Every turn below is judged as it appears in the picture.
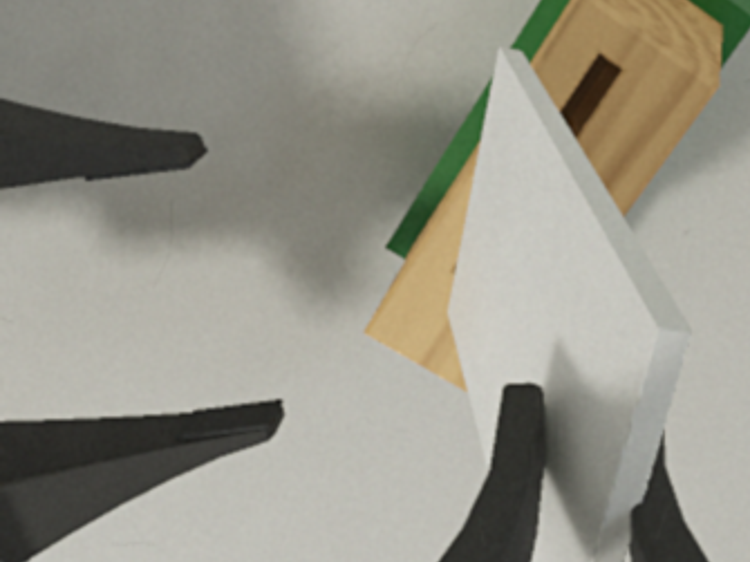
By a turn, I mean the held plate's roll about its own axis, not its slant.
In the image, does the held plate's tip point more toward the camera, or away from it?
away
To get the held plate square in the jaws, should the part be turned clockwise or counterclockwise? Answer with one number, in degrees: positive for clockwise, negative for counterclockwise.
-16
